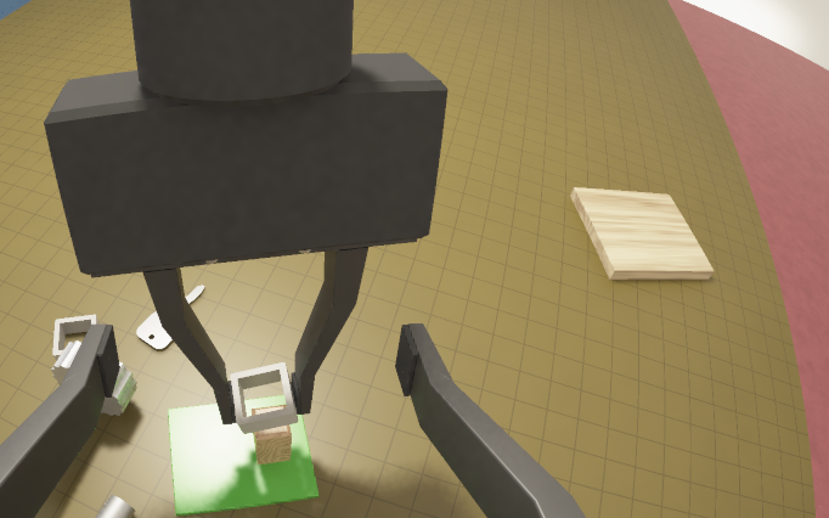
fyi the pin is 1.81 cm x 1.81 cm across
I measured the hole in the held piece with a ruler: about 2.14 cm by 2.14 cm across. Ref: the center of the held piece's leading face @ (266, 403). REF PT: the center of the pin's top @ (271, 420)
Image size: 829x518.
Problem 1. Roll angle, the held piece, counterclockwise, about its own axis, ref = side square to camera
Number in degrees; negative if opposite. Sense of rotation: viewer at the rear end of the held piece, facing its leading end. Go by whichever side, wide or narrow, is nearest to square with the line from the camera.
-14
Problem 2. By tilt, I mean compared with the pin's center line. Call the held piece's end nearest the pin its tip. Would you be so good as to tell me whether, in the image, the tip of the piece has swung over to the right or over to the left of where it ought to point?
It has swung 10° over to the right.
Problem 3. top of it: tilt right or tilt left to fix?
right
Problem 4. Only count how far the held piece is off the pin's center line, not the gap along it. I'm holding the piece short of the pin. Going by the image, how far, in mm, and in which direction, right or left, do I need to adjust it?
2.2 mm, right
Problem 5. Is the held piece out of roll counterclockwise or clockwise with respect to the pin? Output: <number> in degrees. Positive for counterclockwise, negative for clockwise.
0
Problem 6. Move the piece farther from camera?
No
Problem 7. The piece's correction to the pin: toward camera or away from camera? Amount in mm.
Toward camera, 6.9 mm.
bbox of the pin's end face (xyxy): [255, 406, 287, 434]
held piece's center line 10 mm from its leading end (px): (262, 395)
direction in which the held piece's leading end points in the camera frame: [0.15, 0.59, 0.80]
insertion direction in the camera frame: [-0.03, 0.64, 0.77]
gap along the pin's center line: 0.0053 m
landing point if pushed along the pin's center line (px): (266, 408)
